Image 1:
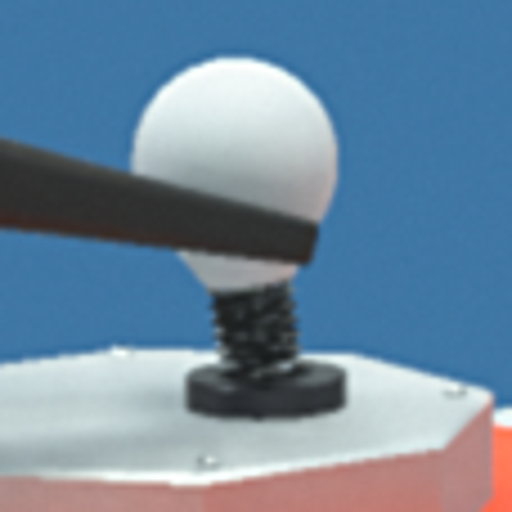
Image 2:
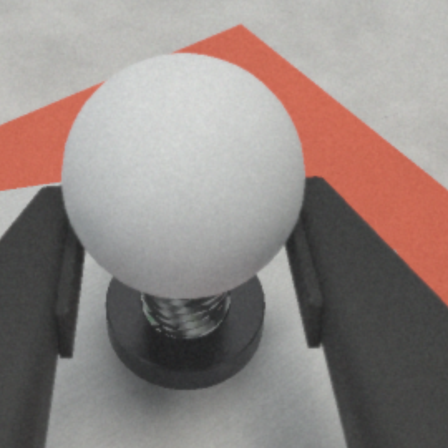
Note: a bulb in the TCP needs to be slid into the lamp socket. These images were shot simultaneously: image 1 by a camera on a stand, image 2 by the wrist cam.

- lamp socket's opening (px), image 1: (266, 372)
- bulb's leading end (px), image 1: (260, 368)
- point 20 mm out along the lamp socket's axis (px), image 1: (264, 266)
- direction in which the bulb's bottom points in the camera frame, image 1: [0.12, 0.98, 0.13]
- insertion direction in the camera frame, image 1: [0.02, 0.99, 0.12]
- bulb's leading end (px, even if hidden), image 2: (185, 301)
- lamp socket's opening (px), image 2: (185, 298)
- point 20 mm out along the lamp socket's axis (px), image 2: (187, 230)
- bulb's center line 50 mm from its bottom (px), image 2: (182, 127)
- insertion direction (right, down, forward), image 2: [-0.02, 0.77, 0.63]
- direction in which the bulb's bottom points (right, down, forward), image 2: [0.01, 0.71, 0.70]
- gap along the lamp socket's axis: 0.9 mm
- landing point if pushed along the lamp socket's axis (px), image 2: (185, 303)
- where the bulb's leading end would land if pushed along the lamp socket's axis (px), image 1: (260, 372)
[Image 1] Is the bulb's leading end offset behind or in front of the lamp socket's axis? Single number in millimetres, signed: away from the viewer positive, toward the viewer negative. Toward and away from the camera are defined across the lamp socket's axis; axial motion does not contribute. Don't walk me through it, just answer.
-0.4
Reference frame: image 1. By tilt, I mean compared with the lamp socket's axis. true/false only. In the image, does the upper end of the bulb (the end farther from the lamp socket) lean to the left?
true
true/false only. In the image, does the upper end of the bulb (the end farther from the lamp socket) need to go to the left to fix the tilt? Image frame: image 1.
false
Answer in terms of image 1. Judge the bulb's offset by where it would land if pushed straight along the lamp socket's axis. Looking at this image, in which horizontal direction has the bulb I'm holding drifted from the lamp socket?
To the left.
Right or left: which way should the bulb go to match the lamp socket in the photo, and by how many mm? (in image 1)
Right, 1.1 mm
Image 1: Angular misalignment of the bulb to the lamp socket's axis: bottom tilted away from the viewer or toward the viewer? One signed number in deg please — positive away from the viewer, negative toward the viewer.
0
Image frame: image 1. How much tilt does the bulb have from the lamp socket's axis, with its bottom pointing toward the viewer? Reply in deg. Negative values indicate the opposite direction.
0
